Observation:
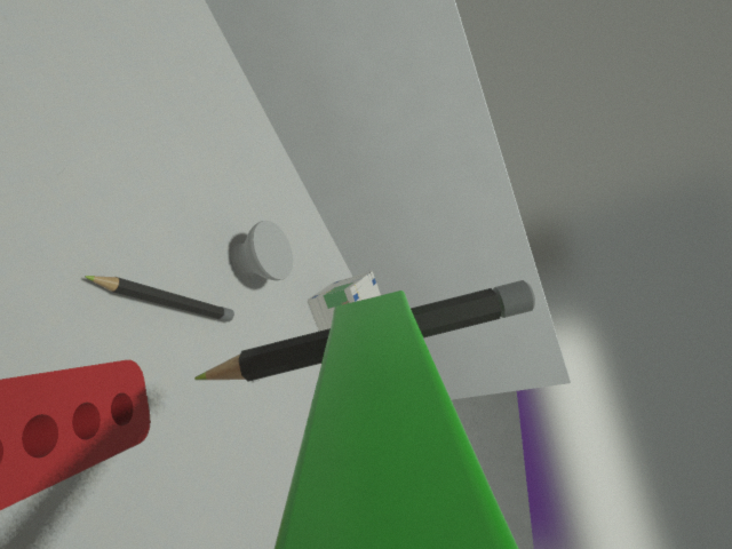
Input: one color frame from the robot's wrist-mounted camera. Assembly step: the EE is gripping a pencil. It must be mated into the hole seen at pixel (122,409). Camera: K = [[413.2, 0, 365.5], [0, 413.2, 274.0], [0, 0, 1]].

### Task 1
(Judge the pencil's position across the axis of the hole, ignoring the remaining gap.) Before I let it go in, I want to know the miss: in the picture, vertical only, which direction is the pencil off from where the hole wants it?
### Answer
Up
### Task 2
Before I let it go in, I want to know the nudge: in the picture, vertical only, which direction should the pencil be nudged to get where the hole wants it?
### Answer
Down
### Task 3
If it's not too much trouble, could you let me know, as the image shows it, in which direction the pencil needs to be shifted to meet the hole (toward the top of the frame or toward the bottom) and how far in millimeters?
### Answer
Toward the bottom of the frame, 4.3 mm
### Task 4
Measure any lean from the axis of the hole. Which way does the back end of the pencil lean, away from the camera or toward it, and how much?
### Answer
Away from the camera, 2 degrees.
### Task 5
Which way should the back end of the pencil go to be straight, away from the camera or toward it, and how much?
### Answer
Toward the camera, 2 degrees.
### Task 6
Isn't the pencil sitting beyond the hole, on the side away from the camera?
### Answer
No
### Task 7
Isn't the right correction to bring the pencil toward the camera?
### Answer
No
